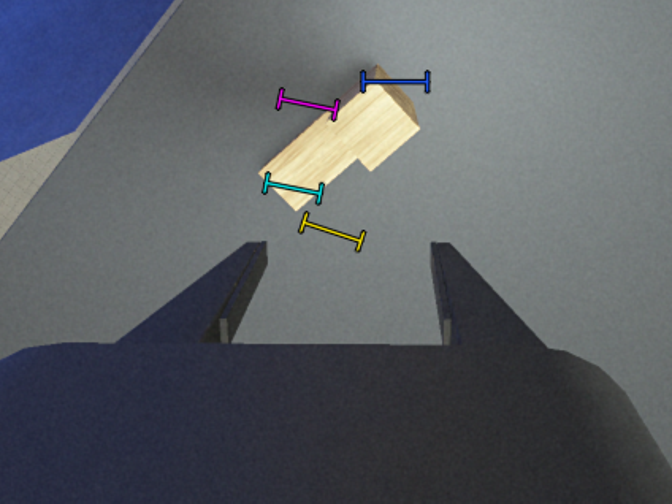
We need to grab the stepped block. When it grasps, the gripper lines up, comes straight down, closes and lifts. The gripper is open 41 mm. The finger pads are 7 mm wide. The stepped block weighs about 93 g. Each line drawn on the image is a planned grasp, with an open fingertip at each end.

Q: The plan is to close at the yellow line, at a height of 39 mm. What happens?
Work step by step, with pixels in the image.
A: Open fingertips: [303, 222] and [360, 241]
Way in: clear.
Between the pads: nothing. They close 58 mm to the side of it.
Answer: The fingers miss it, and close on air.
